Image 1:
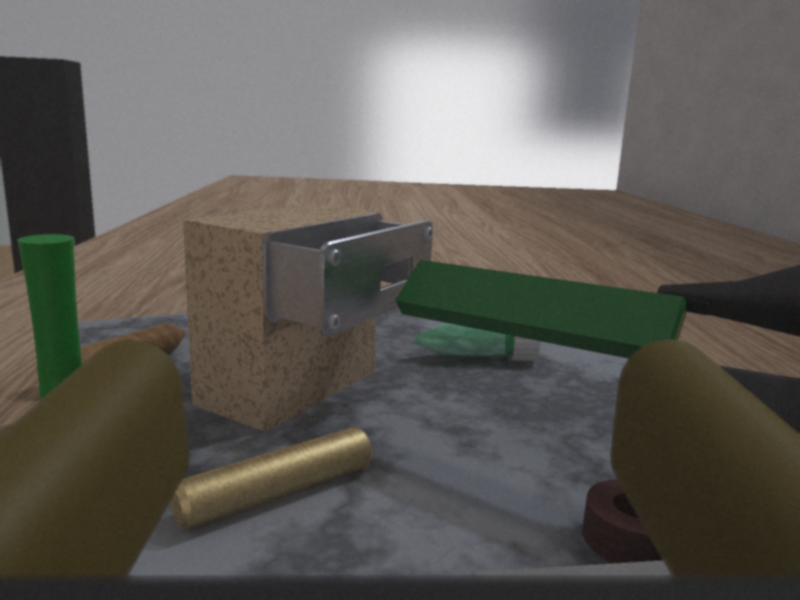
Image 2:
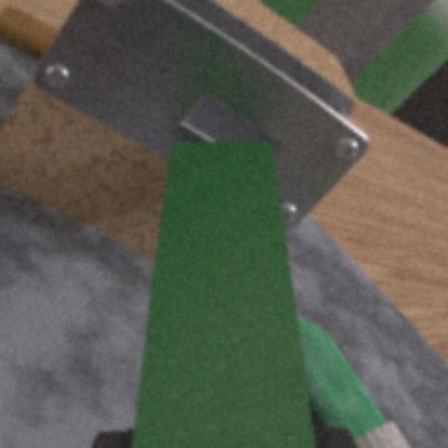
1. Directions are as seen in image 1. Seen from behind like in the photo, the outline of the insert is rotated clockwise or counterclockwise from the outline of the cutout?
counterclockwise
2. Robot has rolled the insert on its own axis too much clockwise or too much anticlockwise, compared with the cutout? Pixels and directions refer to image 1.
anticlockwise
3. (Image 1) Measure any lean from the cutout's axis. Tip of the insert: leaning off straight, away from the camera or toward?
Away
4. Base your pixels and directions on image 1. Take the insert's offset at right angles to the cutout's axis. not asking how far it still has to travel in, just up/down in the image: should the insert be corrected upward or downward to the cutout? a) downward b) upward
b
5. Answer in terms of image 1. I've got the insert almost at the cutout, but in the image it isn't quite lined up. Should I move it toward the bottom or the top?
top
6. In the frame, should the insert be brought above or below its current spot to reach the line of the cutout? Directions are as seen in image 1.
Above
